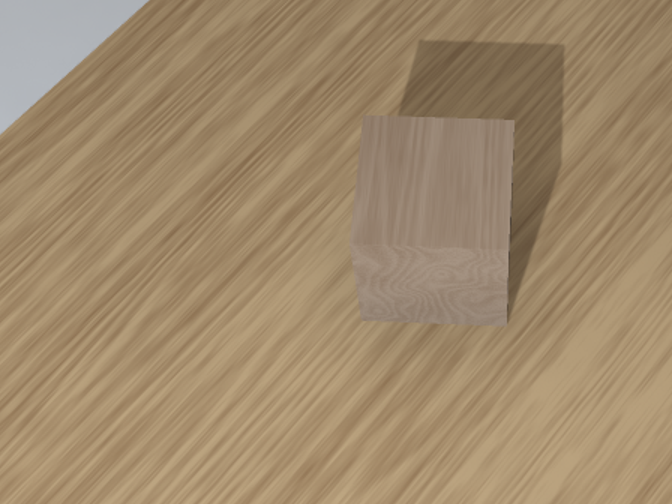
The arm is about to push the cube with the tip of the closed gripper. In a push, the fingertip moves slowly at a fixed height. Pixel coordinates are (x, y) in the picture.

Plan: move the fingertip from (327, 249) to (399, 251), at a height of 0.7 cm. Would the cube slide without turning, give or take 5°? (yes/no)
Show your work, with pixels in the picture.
In the picture, it goes mostly right.
The center of mass is at (436, 222). Projected to the push's height, it's at (437, 253).
The push's line passes through the center of mass.
Pushing right, through the center of mass, slides it with almost no turn.
Answer: yes
